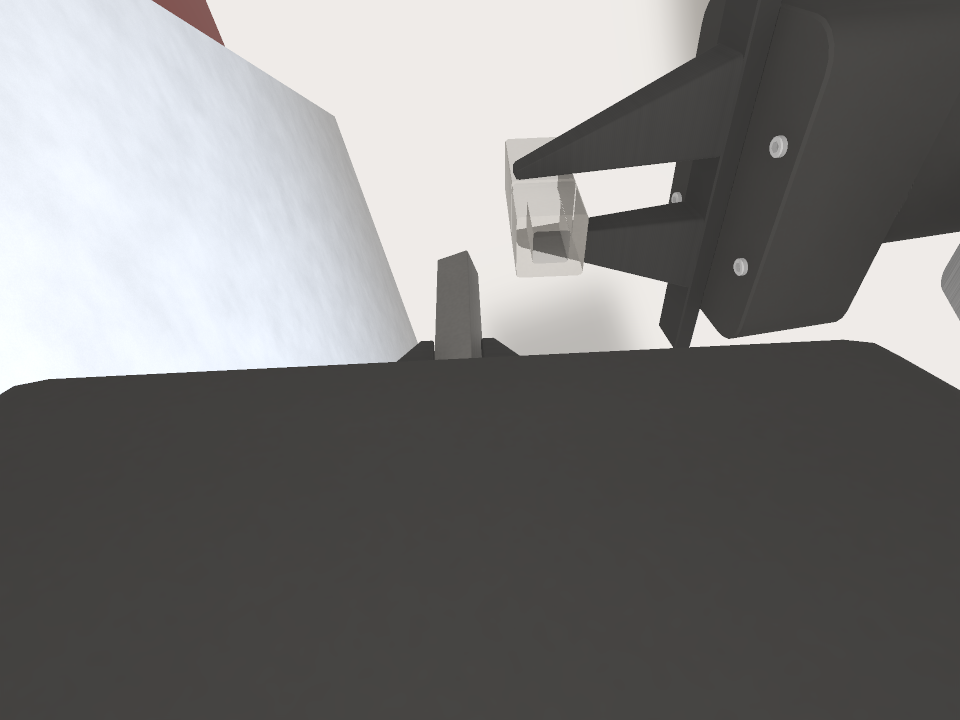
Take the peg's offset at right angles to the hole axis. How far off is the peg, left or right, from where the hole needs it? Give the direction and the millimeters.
24 mm left

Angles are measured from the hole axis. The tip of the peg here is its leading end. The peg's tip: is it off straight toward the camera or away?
Toward, by 2°.

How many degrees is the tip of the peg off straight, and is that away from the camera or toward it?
2°, toward the camera

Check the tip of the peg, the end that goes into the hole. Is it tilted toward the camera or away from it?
Toward the camera

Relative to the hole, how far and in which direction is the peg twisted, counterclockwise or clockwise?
It's twisted 18° counterclockwise.

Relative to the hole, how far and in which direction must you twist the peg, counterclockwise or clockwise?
Twist it 18° clockwise.

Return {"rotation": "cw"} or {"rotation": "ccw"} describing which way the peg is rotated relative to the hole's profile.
{"rotation": "ccw"}

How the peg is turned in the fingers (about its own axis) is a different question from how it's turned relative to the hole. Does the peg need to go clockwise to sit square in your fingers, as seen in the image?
Yes

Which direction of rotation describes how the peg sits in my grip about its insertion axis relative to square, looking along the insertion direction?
Counterclockwise

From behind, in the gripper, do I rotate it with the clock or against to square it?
with

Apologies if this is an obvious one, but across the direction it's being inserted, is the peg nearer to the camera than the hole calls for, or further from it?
further

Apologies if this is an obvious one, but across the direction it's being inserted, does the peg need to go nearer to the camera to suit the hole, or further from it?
nearer

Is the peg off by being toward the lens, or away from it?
Away from the lens, 1 mm.
